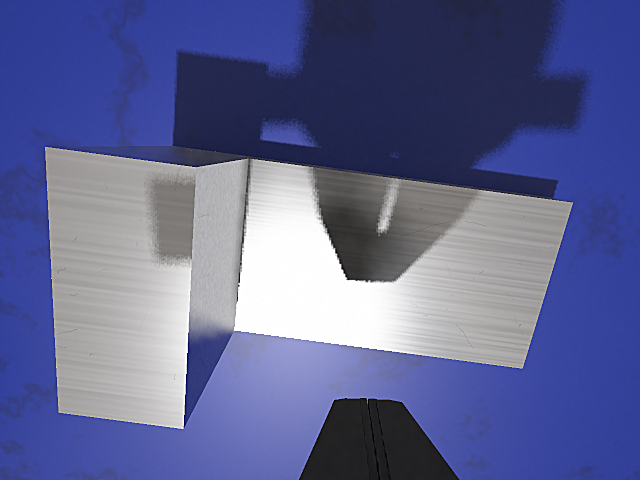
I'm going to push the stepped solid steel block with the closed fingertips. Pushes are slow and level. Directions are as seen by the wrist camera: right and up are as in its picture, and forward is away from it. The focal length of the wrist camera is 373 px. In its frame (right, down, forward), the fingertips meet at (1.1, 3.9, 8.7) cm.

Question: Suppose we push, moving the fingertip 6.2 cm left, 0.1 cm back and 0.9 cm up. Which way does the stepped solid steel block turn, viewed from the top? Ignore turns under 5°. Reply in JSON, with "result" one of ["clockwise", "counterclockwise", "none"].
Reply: {"result": "clockwise"}
